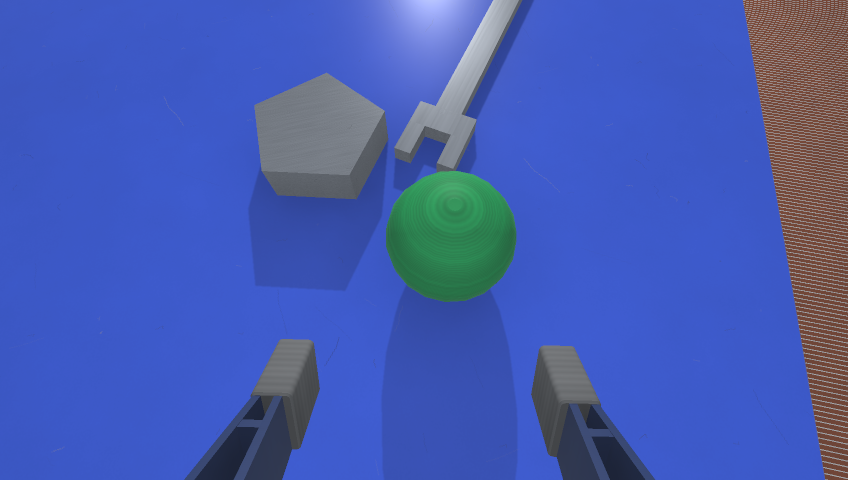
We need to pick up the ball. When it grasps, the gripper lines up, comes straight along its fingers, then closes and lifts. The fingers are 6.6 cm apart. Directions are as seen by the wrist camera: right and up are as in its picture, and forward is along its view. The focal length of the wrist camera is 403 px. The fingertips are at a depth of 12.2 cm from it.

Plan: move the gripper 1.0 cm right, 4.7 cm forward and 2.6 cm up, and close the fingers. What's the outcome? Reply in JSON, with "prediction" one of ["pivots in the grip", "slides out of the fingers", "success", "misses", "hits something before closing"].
{"prediction": "success"}
